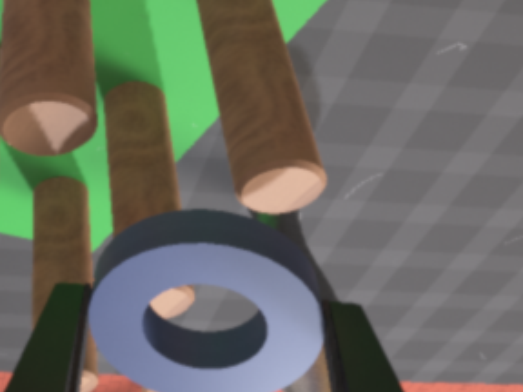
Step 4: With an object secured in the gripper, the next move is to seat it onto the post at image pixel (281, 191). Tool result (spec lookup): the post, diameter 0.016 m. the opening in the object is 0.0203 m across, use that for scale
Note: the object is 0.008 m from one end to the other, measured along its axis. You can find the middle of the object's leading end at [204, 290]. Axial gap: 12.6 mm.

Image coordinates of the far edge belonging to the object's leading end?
[218, 364]
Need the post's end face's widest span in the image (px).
81
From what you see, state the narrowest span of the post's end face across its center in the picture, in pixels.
43
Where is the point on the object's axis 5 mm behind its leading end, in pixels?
[204, 315]
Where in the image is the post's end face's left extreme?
[241, 197]
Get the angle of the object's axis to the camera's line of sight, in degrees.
49
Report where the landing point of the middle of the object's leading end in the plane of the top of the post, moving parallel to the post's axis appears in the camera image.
[193, 223]
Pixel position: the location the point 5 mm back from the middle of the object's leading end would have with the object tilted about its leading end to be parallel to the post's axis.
[208, 319]
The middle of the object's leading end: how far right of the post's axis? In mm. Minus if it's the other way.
-16.4
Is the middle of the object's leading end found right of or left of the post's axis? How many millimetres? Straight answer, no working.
16.4 mm left
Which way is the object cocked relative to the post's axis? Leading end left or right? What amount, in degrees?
6° right
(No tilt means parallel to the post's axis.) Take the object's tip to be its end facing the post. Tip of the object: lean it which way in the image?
Left
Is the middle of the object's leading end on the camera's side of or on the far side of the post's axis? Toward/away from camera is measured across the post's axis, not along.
far side
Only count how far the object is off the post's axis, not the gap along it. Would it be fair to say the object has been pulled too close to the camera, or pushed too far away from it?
pushed
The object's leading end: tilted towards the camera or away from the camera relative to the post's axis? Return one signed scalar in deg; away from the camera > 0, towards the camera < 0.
+15
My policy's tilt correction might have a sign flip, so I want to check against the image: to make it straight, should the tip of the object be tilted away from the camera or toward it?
The tip should be tilted toward the camera.
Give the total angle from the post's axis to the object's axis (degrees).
17
